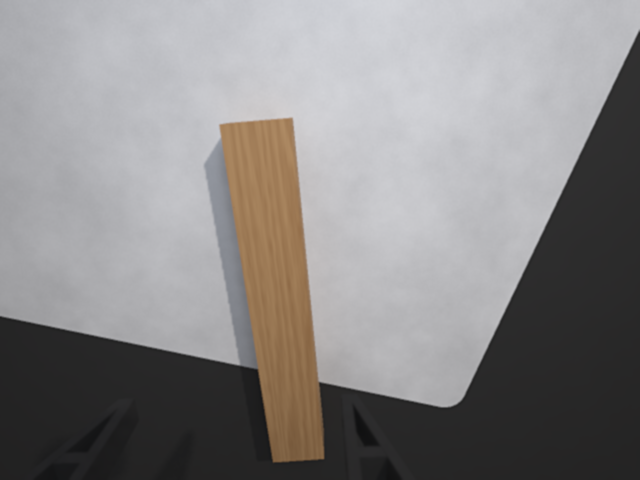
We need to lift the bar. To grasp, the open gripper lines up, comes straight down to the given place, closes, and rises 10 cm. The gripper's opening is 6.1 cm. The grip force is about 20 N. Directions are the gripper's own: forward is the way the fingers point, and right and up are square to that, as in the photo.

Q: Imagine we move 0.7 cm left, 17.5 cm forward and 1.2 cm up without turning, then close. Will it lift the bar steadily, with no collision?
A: Yes

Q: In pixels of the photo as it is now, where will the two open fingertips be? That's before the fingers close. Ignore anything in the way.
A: (233, 214) and (316, 212)

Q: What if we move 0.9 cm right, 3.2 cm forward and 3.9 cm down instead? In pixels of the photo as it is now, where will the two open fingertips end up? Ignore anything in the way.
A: (209, 425) and (357, 423)

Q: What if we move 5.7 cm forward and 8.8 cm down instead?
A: (216, 460) and (333, 457)
